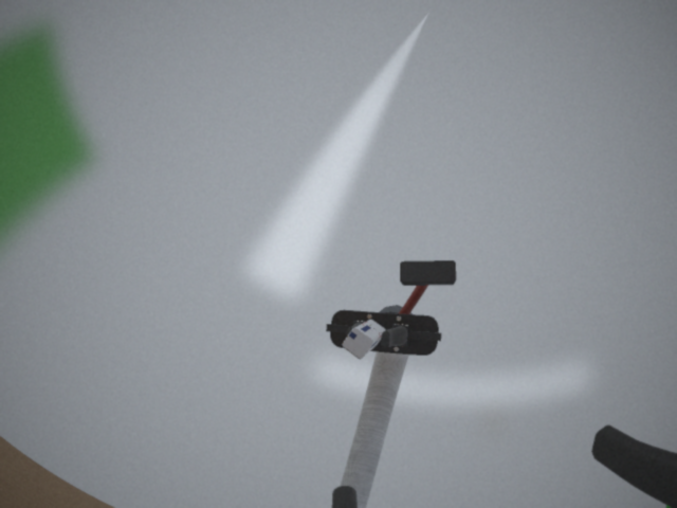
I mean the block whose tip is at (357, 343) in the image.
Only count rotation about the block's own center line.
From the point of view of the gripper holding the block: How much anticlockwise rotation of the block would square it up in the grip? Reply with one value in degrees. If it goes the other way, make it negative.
-31

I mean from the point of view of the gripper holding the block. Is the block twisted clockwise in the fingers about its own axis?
no
